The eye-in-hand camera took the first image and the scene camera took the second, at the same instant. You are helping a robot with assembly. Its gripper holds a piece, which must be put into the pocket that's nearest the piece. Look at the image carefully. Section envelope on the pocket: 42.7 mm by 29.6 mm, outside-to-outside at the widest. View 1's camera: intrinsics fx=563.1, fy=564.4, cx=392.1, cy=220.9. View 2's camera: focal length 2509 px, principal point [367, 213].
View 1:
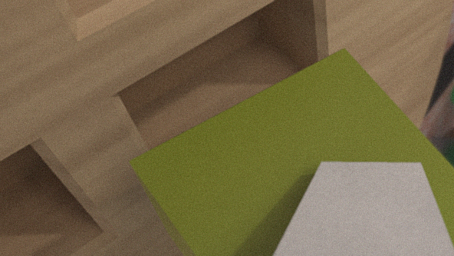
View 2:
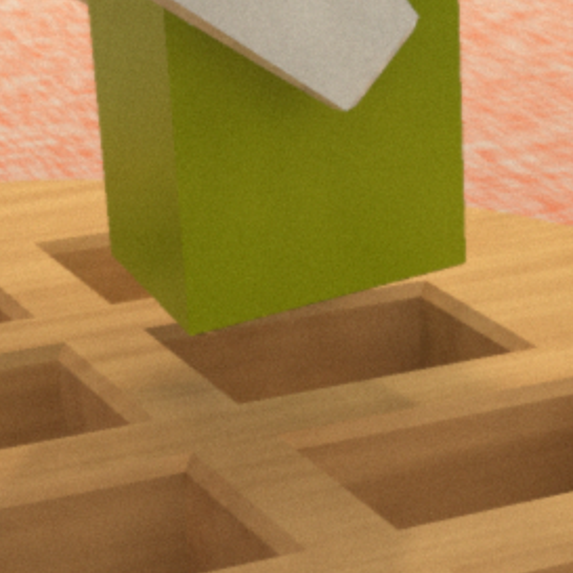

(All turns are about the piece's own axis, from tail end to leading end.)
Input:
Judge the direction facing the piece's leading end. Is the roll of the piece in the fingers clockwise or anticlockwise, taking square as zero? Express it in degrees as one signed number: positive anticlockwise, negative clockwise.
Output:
-5
